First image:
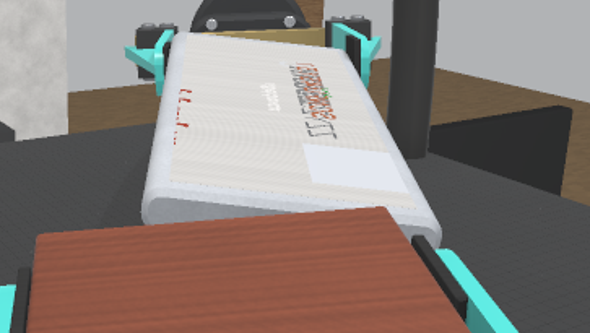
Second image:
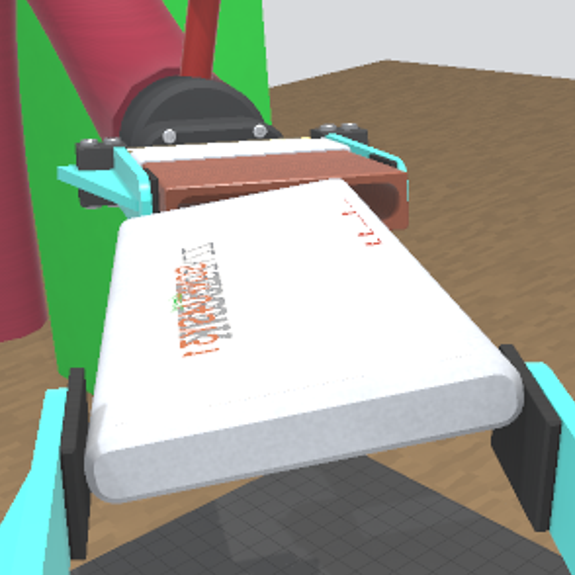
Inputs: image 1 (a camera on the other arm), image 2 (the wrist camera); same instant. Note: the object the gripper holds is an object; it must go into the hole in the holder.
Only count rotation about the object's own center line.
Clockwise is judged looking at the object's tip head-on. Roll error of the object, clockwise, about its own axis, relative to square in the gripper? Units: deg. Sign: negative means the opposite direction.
9
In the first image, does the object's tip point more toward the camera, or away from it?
toward
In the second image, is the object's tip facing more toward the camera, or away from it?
away
